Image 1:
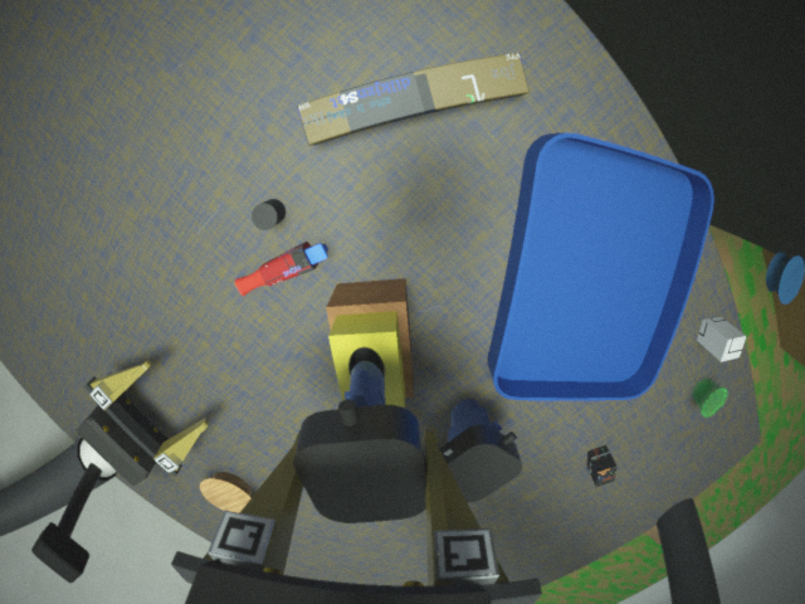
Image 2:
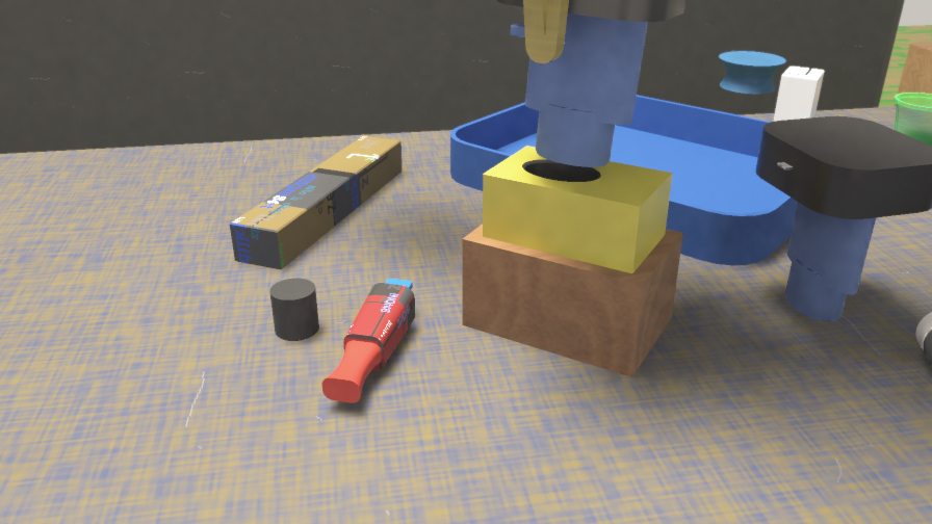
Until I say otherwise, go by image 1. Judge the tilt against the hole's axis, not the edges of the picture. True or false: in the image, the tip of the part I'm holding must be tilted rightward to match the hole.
True
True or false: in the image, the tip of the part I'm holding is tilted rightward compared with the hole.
False
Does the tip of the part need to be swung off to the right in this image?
Yes.
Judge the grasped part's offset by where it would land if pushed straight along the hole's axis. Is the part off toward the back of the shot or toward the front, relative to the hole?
Toward the back
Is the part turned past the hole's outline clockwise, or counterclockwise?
counterclockwise
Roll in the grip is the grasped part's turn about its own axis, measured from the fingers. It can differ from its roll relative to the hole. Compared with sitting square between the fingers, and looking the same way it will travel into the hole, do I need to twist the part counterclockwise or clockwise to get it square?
clockwise
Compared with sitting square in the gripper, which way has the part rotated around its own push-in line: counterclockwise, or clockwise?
It has rotated counterclockwise, by 8.6 degrees.
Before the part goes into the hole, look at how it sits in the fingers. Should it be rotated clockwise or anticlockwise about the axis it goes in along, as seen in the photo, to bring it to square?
It should be rotated clockwise.
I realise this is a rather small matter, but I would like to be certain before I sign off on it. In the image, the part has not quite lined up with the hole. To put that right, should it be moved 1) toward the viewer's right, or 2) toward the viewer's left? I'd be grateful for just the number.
2
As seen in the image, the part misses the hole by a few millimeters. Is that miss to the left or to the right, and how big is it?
To the right, 1 mm
